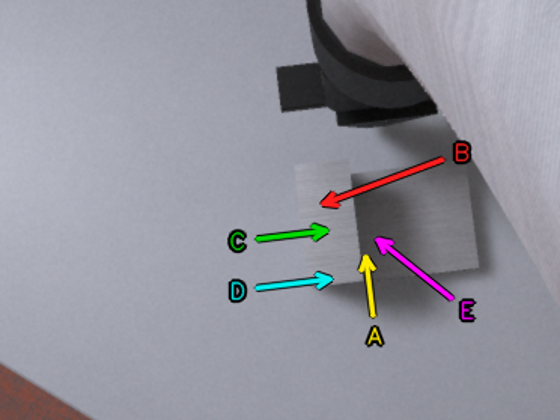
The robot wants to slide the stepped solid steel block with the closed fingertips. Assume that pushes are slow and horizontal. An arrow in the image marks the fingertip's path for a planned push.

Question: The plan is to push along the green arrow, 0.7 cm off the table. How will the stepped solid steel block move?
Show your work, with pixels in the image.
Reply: The push goes from (257, 239) to (325, 230).
In the image, it goes mostly right.
The center of mass is at (360, 225).
The push's line passes through the center of mass.
Pushing right, through the center of mass, slides it with almost no turn.
Answer: It slides along with almost no turn.
